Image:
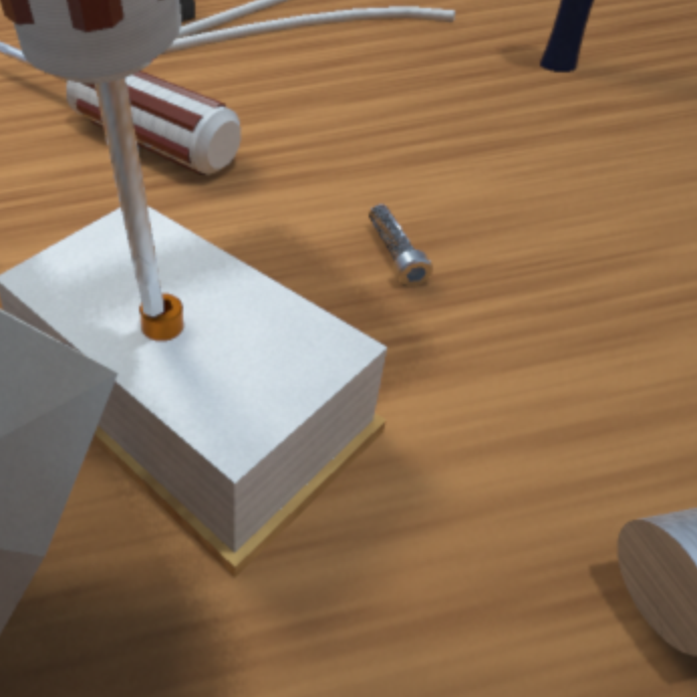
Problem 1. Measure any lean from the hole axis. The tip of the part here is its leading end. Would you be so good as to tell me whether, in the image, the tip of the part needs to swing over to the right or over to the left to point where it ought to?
It needs to swing 4° over to the left.

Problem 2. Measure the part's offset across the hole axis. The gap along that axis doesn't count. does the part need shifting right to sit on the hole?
yes

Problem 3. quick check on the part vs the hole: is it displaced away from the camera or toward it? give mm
toward the camera, 2.0 mm

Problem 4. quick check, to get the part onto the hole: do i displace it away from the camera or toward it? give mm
away from the camera, 2.0 mm

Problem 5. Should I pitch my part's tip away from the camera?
No.
